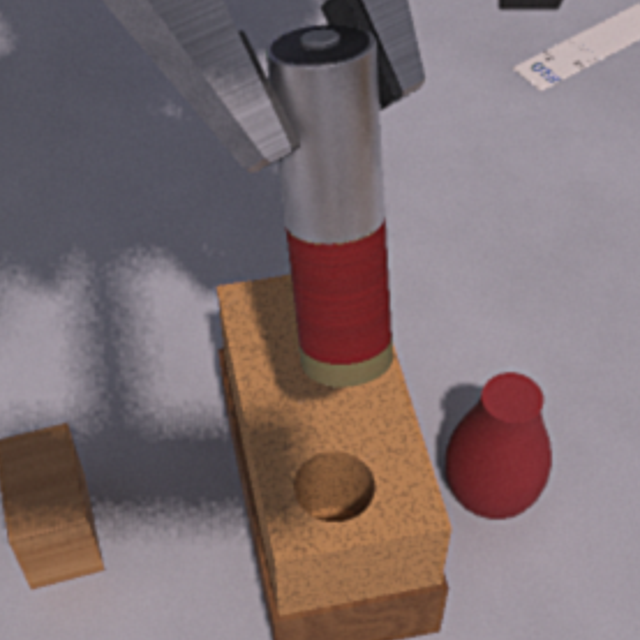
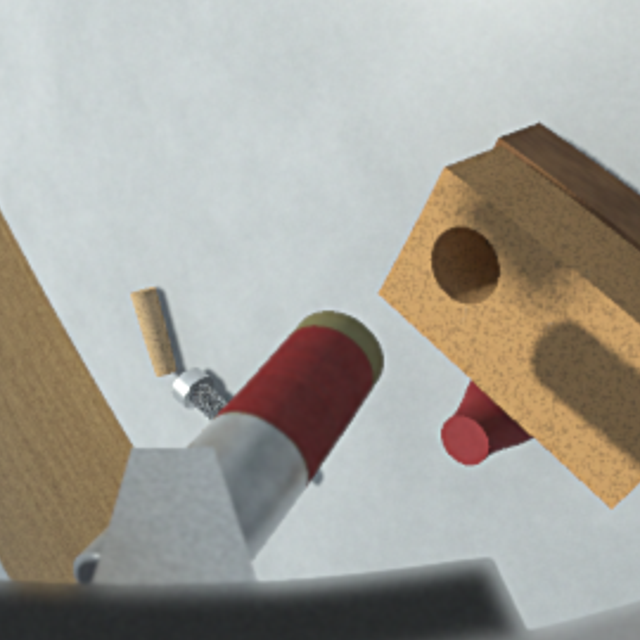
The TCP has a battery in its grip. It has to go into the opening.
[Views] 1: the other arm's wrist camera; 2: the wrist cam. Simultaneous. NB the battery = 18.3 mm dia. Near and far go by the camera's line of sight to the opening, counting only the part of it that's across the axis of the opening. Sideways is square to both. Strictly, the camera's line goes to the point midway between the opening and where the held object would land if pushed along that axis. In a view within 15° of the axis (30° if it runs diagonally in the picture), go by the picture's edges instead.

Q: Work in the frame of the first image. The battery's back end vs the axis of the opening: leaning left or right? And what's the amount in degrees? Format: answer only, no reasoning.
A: 5° left
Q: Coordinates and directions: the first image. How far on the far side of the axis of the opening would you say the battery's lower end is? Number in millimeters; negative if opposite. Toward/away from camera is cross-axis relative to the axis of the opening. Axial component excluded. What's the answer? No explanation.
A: 2.3
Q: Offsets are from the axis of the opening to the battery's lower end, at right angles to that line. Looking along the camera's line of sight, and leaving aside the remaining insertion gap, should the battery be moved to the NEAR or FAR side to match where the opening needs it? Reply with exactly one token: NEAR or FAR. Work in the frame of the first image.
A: NEAR
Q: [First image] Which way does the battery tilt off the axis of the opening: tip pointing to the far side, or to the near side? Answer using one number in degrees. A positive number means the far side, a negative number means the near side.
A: -17
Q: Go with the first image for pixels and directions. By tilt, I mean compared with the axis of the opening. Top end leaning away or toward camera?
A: away
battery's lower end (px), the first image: (347, 359)
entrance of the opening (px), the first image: (334, 486)
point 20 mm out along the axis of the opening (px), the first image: (335, 439)
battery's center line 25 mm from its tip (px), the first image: (337, 251)
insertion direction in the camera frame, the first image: [0.03, 0.58, 0.81]
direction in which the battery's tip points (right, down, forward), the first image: [0.10, 0.79, 0.60]
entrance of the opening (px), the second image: (464, 265)
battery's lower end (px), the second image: (339, 351)
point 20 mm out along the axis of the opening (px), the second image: (416, 293)
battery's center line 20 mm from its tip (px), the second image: (290, 414)
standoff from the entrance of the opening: 46.0 mm
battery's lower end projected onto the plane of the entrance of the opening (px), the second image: (464, 278)
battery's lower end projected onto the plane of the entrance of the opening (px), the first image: (343, 477)
